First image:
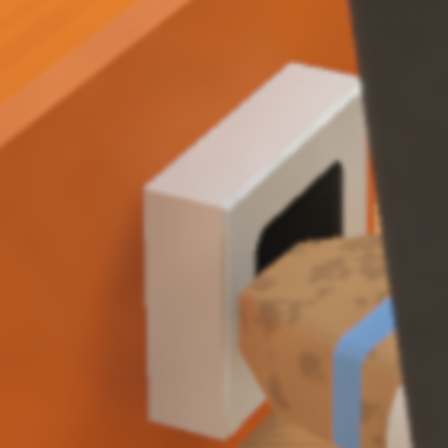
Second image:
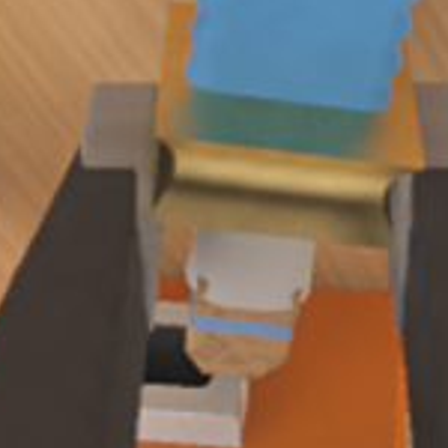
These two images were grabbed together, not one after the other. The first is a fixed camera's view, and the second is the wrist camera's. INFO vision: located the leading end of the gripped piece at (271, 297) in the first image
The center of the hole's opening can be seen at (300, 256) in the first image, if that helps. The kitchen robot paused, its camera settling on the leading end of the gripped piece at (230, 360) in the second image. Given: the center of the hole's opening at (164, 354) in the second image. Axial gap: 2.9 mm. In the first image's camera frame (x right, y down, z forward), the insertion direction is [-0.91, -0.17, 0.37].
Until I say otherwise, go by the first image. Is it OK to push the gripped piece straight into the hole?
Not yet. Tilt the gripped piece's rear end 9 deg up in the image and 5 deg away from the camera, pivoting on its tip. Roll it 6 deg clockwise, as seen from its rear end. Move the gripped piece 4 mm up in the image and 10 mm away from the camera. Then slide it straight in.
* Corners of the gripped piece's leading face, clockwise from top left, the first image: (237, 292), (304, 239), (303, 301), (238, 355)
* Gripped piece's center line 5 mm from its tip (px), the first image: (322, 320)
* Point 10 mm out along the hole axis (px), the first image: (409, 282)
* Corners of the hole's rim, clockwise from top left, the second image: (122, 323), (217, 330), (207, 386), (109, 378)
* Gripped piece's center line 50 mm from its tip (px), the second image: (287, 90)
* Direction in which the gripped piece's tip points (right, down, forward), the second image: [-0.16, 0.75, 0.64]
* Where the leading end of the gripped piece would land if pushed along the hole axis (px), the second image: (231, 371)
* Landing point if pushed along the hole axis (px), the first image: (239, 289)
